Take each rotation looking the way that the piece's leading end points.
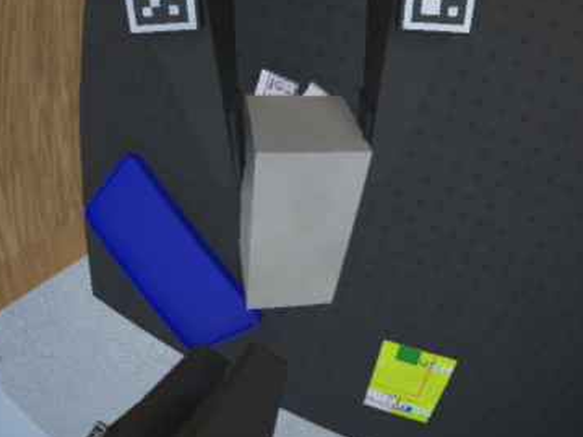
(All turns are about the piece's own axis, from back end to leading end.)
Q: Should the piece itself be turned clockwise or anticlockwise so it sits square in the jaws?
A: Clockwise

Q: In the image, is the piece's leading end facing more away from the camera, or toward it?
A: Away
